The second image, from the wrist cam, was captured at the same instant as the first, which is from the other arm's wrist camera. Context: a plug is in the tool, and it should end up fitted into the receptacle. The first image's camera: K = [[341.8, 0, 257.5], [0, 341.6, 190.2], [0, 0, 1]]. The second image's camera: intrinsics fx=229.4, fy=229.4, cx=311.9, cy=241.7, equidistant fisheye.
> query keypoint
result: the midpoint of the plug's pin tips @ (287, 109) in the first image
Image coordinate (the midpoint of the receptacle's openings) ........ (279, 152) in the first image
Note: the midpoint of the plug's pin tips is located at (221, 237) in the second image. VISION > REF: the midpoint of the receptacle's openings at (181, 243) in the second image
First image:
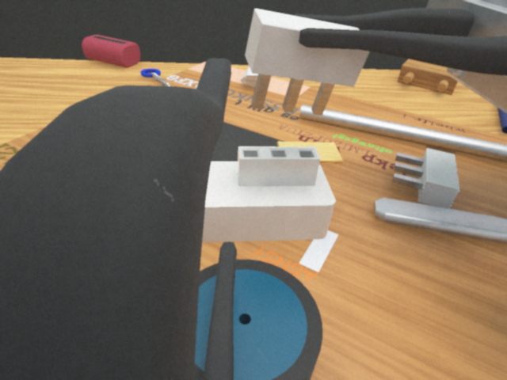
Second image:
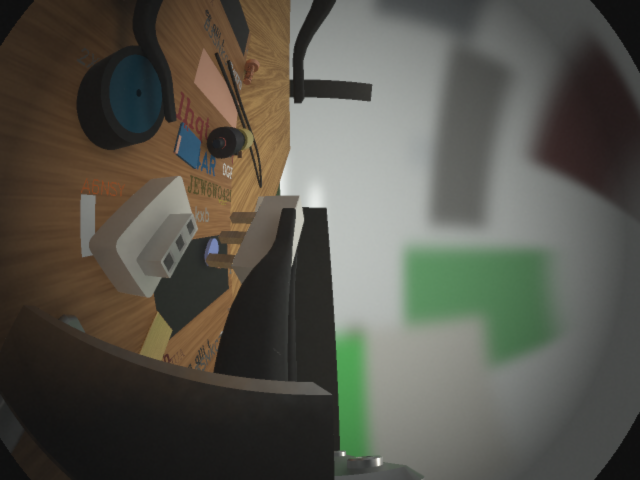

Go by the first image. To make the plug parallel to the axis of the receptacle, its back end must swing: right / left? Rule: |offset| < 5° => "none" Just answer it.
Left
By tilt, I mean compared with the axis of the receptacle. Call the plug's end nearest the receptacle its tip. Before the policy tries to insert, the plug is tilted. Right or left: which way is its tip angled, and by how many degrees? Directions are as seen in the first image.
Left, 9.8 degrees
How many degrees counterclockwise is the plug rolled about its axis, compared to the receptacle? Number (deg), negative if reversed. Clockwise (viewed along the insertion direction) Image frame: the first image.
+6.5
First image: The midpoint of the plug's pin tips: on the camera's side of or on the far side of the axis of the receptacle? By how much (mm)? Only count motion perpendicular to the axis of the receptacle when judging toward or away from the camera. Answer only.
Camera's side, 4 mm
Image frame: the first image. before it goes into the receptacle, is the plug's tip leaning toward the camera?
no
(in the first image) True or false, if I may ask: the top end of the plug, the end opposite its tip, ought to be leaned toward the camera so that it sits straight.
False
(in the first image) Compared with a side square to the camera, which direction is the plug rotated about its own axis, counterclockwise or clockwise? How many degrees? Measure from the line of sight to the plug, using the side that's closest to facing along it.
Counterclockwise, 23.7°
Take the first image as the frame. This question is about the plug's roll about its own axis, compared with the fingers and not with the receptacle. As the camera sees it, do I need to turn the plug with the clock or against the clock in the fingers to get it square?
with
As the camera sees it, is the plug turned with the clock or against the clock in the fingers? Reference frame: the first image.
against
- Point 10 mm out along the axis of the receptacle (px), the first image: (281, 131)
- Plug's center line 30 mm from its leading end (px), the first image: (314, 26)
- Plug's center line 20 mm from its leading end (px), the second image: (266, 238)
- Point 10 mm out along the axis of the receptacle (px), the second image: (200, 243)
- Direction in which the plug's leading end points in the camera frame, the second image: [-0.98, -0.04, 0.18]
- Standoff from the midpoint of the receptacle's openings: 21 mm
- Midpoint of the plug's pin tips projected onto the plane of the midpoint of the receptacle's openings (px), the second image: (178, 236)
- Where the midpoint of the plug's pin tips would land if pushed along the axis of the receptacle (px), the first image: (281, 157)
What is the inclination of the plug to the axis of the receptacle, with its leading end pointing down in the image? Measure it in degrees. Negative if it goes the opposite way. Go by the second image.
-1.0
